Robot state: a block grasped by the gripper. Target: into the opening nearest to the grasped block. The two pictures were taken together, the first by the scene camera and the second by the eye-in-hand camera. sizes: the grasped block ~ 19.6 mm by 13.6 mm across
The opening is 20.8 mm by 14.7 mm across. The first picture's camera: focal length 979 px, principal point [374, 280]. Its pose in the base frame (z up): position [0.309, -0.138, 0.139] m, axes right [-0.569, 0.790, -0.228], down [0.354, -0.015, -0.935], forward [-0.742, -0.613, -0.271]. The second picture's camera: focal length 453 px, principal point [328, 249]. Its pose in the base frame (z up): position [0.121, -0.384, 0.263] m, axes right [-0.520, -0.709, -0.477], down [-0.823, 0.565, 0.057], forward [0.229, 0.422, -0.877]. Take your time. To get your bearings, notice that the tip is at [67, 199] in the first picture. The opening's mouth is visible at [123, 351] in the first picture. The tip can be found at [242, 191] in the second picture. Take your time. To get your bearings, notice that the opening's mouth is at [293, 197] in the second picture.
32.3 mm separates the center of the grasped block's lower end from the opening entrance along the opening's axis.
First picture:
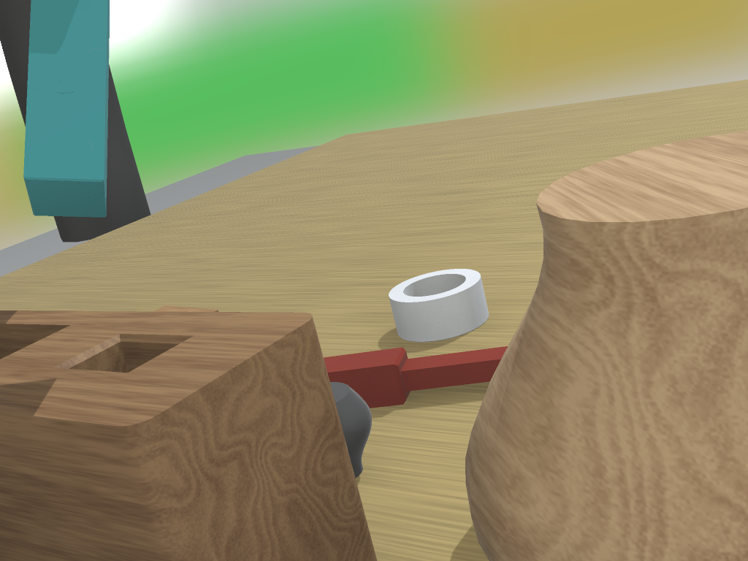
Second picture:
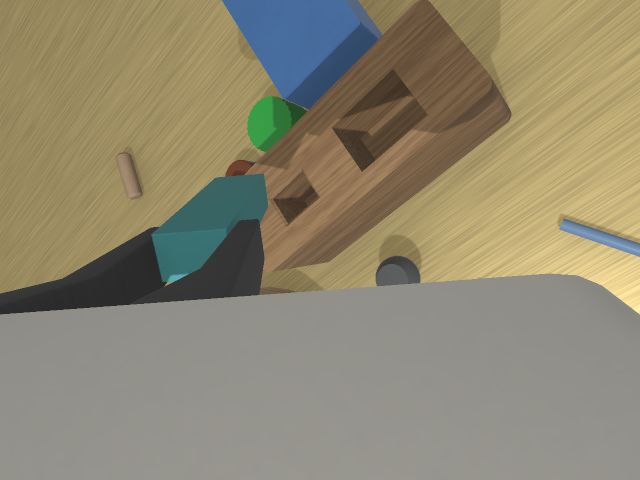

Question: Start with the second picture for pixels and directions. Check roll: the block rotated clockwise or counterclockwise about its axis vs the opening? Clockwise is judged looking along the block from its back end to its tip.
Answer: clockwise

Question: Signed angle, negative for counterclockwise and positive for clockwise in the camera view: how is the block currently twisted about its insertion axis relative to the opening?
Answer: 36°

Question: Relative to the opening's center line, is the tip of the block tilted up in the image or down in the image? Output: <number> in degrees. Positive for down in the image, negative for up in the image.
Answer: -15

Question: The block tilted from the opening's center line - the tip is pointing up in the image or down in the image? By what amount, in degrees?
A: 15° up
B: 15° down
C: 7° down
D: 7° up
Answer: A

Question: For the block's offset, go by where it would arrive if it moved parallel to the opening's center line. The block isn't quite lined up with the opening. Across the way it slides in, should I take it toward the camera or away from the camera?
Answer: toward

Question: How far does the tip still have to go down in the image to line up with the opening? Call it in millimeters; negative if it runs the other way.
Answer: 0.7

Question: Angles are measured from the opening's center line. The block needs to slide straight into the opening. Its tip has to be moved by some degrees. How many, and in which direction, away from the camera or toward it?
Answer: 30 degrees, toward the camera.

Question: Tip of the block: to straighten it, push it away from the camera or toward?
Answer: Toward
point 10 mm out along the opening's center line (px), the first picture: [108, 305]
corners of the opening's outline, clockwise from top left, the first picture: [62, 365], [118, 336], [184, 338], [128, 369]
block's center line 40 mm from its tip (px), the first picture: [72, 8]
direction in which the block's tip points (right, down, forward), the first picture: [0.06, 0.96, -0.27]
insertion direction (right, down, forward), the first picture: [0.23, 0.94, 0.27]
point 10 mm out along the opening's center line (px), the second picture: [281, 196]
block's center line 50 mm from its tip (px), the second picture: [213, 230]
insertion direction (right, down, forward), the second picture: [0.48, -0.06, 0.88]
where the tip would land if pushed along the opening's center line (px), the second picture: [286, 195]
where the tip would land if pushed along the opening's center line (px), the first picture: [119, 358]

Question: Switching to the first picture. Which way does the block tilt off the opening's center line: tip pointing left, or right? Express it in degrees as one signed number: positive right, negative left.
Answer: -18
